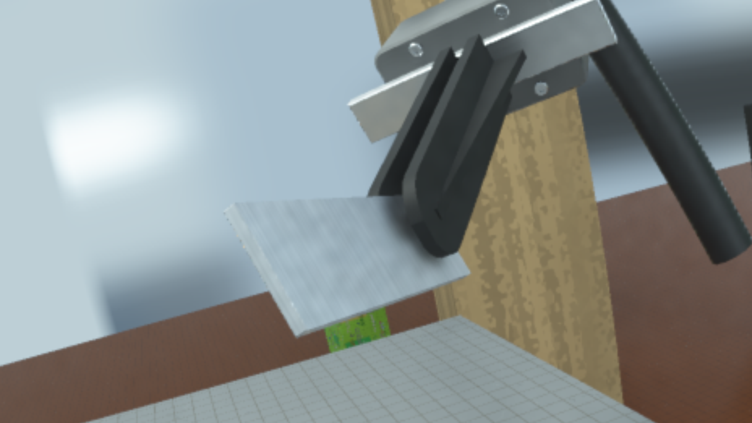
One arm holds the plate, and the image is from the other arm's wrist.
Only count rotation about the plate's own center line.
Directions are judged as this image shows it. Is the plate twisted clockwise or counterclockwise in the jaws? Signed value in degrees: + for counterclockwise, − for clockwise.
14

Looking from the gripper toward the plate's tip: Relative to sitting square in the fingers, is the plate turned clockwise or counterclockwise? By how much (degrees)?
clockwise, 14°
